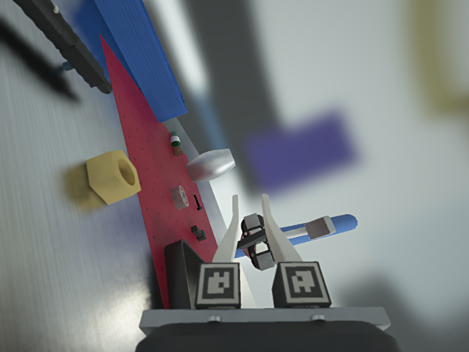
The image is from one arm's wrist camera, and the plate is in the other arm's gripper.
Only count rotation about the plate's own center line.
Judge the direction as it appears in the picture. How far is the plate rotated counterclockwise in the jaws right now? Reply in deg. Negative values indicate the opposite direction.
7
